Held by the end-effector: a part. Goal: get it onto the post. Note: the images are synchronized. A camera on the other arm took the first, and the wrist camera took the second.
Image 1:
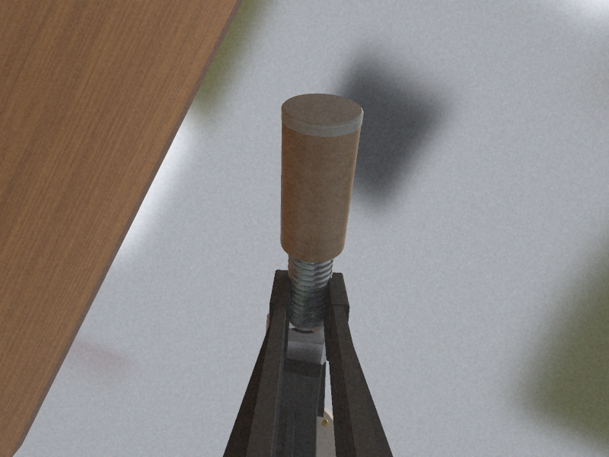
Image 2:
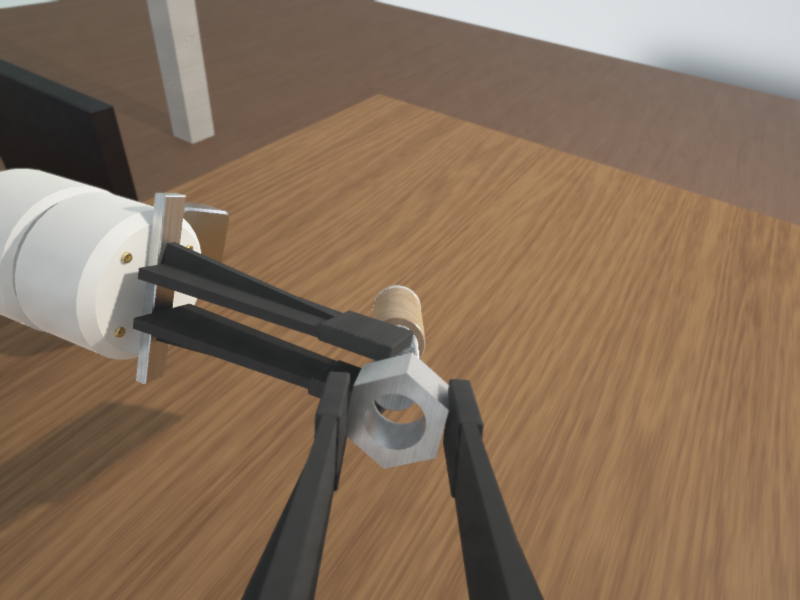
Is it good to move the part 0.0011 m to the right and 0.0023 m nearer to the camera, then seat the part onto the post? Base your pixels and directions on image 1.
No. Tilt the part's tail end 3° to the right and 7° further from the camera, pivoting on its leading end. Then make that move, and guide it straight on.
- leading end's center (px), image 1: (304, 317)
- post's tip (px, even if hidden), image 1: (306, 314)
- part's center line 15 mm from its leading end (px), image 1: (301, 339)
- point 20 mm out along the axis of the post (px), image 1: (304, 340)
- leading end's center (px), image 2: (401, 397)
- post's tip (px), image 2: (395, 388)
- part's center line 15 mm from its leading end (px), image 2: (395, 419)
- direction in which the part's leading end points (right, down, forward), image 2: [0.13, -0.27, 0.96]
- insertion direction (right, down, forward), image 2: [0.00, -0.24, 0.97]
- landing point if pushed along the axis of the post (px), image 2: (401, 391)
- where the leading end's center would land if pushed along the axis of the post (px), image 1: (304, 311)
